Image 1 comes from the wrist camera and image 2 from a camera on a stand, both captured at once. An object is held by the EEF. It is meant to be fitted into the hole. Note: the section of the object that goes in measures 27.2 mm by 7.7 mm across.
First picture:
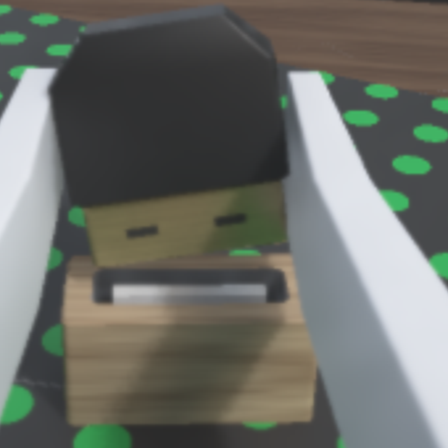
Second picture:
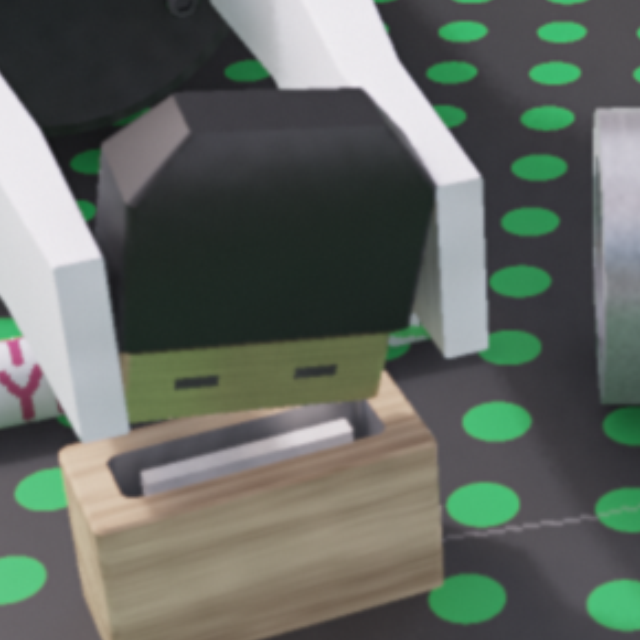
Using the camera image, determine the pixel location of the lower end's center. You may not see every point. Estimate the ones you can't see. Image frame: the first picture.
(191,244)

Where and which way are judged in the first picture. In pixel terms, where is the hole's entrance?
(190,285)

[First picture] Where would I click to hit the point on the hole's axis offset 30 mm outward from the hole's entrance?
(194,95)

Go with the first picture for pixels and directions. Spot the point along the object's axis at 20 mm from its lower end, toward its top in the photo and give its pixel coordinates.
(168,108)

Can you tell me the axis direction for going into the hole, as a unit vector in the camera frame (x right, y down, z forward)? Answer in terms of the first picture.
[-0.02, 0.89, 0.46]

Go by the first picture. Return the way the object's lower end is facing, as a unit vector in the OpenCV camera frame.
[0.15, 0.94, 0.31]

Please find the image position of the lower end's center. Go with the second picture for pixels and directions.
(240,387)

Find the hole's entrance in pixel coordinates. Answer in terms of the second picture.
(246,444)

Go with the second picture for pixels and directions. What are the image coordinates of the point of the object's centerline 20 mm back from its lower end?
(264,221)

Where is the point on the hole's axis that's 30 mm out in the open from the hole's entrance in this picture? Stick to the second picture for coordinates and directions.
(216,179)

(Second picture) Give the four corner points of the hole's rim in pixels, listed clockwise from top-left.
(102,457), (361,391), (390,431), (123,502)

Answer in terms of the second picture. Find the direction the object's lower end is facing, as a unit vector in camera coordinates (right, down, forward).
[-0.17, 0.77, 0.61]

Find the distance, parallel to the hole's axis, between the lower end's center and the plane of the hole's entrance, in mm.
7 mm

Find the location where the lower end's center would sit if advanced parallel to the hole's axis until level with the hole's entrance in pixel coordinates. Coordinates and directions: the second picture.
(247,445)

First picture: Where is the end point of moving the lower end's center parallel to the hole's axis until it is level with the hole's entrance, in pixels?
(190,284)

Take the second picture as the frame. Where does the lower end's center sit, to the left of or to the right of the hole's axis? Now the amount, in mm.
0 mm

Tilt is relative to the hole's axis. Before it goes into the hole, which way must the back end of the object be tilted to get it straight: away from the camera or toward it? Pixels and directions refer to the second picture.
The back end must be tilted 7° away from the camera.

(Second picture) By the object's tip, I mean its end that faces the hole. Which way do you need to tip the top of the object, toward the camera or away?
away

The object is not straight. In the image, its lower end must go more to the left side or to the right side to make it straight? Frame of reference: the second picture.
right

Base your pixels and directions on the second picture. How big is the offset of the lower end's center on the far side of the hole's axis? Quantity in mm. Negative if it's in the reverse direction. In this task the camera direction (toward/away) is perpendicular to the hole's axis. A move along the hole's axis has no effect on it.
0

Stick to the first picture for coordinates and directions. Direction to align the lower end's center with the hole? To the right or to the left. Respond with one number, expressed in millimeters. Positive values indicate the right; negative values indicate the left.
0
